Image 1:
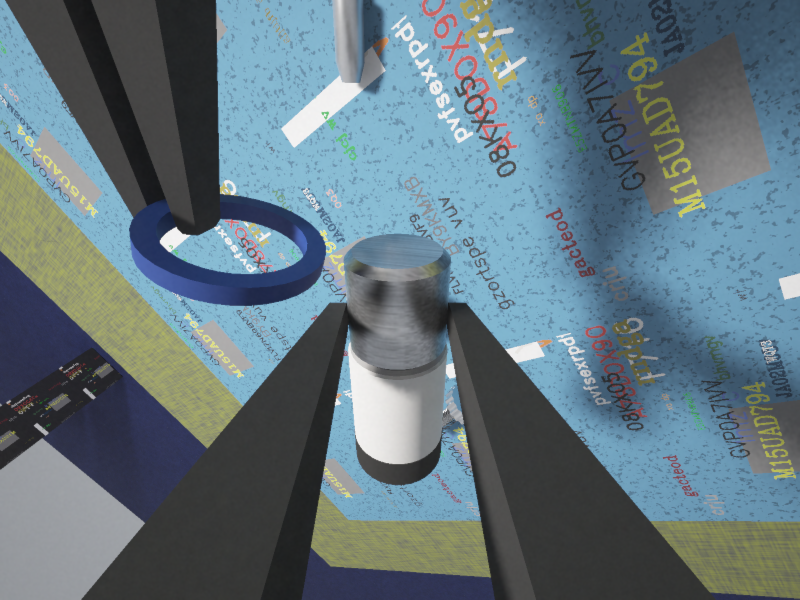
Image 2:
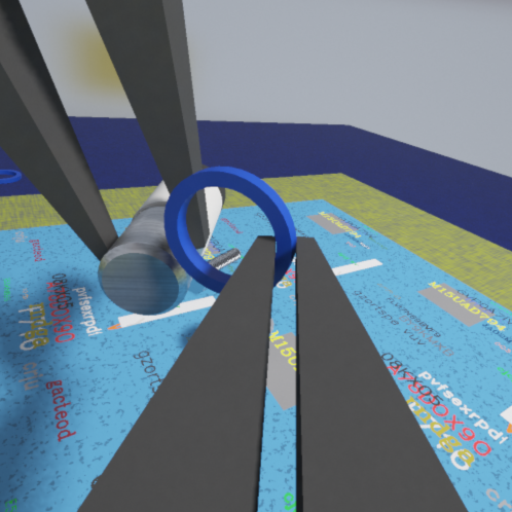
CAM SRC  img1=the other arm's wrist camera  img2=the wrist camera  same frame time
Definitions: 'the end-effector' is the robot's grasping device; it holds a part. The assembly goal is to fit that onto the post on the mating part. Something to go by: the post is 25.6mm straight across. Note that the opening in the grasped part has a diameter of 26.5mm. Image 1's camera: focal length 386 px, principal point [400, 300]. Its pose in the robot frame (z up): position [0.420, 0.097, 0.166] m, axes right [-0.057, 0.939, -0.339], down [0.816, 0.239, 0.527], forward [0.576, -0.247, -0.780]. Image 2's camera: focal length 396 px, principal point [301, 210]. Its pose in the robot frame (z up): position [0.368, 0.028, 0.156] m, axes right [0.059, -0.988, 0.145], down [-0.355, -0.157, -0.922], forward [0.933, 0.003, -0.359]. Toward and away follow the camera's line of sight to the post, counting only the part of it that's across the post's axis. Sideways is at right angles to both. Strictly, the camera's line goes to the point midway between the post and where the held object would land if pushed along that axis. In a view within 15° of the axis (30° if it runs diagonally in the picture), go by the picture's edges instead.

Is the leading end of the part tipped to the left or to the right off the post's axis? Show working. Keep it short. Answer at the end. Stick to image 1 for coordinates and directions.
Leading end at [236, 252]
10 mm back along its center line: [239, 205]
If it were straight, that would be at [224, 201]
The difference has a component of 15.3 px to the right
At about 5.73 px/mm, that's 15.3 / 5.73 = 2.7 mm
Its back end leans asin(2.7 / 10) = 16° that way, so its leading end points to the left
So: Left
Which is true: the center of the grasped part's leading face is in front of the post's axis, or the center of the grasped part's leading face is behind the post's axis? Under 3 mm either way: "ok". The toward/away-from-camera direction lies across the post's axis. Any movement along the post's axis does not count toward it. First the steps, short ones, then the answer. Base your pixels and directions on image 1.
Image 1: leading end at [236, 252], post at [397, 249]
Image 2: leading end at [232, 231], post at [140, 285]
Let g be the gap along the axis, d the offset away from image 1's camera, and s the offset to the right in image 1
s ≈ -34.1 mm
In image 1 it looks -0.3 mm out along the axis: 0.93 g + 0.37 d + 0.08 s = -0.3
In image 2 it looks 12.8 mm across the axis (right is positive): 0.83 d - 0.55 s = 12.8
Solving: g = 5.5 mm, d = -7.2 mm
So: In front
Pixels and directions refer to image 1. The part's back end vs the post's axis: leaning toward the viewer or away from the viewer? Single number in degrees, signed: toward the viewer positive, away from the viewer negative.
9
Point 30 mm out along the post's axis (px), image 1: [396, 108]
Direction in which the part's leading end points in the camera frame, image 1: [-0.29, 0.78, 0.56]
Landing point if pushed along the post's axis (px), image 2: [235, 221]
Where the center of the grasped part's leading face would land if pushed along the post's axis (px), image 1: [241, 276]
